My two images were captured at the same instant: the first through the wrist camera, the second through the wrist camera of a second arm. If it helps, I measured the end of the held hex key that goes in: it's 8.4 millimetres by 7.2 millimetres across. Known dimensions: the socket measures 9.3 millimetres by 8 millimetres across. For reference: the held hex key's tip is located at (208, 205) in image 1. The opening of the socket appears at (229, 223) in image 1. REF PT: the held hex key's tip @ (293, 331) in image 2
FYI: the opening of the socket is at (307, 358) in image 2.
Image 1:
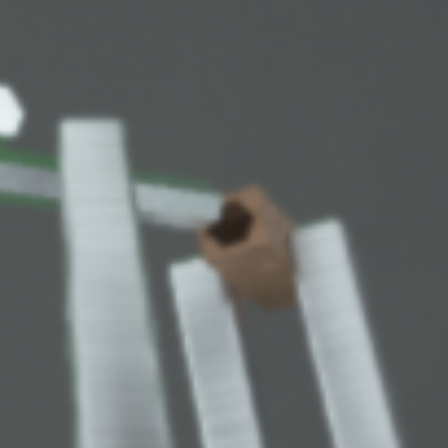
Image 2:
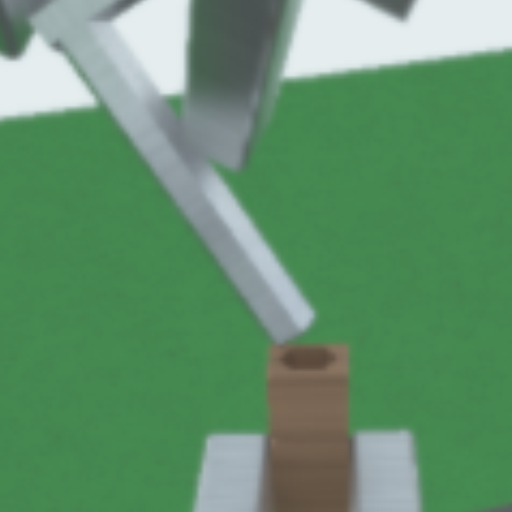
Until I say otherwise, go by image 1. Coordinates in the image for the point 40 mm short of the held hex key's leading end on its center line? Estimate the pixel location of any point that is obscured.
(15, 177)
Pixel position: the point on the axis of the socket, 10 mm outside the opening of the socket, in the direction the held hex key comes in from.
(211, 206)
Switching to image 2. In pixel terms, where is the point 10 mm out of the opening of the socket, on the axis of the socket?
(305, 297)
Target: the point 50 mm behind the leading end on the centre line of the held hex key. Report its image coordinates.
(92, 46)
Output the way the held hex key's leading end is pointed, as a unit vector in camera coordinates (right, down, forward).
[0.52, 0.74, 0.42]
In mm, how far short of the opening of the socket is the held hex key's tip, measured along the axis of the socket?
3 mm
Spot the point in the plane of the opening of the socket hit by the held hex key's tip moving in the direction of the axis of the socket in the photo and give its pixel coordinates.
(294, 349)
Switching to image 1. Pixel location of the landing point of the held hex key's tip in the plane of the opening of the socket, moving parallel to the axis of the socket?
(214, 211)
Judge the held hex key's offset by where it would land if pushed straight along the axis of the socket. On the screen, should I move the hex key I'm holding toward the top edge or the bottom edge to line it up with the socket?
bottom
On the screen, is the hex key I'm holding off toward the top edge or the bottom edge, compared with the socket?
top
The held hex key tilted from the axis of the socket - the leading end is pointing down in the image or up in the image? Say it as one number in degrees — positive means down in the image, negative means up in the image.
-4
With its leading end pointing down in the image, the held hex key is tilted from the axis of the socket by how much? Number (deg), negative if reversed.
-4
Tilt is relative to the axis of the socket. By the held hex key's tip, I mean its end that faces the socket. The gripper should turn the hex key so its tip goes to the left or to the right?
So the tip goes to the left.
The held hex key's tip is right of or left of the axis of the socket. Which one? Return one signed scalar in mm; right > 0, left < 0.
-3
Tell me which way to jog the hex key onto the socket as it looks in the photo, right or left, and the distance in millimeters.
Right, 3 millimeters
